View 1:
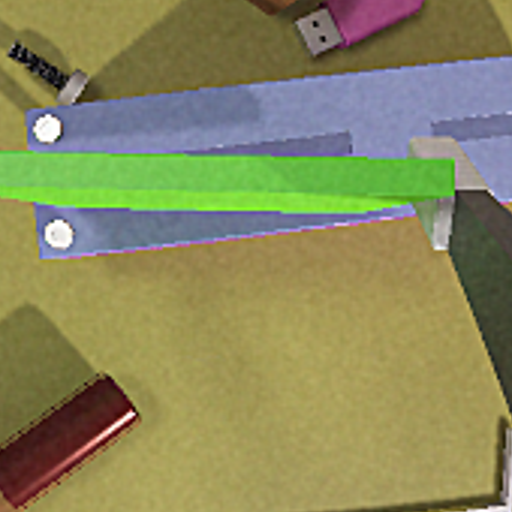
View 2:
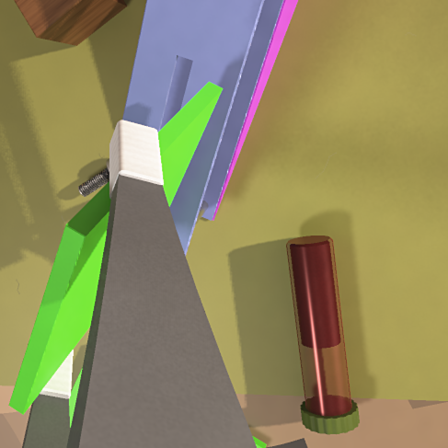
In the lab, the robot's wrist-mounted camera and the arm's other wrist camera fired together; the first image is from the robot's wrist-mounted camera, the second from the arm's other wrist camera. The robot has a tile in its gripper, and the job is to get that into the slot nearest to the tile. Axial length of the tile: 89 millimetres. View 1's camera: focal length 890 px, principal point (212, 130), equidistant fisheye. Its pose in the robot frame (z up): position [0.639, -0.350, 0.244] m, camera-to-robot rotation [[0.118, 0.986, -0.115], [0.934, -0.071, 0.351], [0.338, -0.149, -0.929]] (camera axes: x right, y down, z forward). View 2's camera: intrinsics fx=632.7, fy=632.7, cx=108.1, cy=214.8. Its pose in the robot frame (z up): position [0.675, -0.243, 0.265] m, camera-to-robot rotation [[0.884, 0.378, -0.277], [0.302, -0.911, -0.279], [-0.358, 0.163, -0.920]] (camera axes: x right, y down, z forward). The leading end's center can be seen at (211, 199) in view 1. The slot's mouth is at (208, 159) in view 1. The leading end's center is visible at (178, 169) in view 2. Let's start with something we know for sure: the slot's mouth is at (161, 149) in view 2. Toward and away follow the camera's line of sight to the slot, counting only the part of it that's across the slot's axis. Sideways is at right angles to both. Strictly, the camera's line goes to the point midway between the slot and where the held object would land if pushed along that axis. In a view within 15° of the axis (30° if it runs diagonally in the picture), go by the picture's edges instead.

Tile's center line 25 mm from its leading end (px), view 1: (207, 195)
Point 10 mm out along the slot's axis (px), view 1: (209, 156)
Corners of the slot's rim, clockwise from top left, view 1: (63, 164), (349, 131), (352, 154), (66, 188)
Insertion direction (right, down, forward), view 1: [-0.02, 0.12, 0.99]
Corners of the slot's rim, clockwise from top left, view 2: (176, 55), (193, 60), (149, 229), (135, 224)
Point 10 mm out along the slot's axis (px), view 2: (151, 160)
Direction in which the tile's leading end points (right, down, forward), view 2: [0.45, -0.49, 0.75]
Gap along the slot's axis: 8.0 mm
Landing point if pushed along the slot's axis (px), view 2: (186, 161)
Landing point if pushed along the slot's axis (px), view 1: (210, 201)
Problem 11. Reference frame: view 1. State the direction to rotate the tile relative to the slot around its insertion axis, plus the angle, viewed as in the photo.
counterclockwise, 8.0°
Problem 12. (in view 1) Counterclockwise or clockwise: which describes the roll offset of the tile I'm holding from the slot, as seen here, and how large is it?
Clockwise, 8.0°.
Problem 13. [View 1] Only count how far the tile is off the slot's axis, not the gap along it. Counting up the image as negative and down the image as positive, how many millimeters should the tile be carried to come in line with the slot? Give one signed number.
-9.7 mm
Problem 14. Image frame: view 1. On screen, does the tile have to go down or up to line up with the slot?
Up
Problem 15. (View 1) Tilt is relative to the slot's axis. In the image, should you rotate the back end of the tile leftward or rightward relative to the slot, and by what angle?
Rightward, 2.6°
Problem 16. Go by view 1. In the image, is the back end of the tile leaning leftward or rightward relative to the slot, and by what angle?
Leftward, 2.6°
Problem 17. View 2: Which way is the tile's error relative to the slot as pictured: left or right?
Right
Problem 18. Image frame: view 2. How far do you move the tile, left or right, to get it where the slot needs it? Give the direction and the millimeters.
9.0 mm left
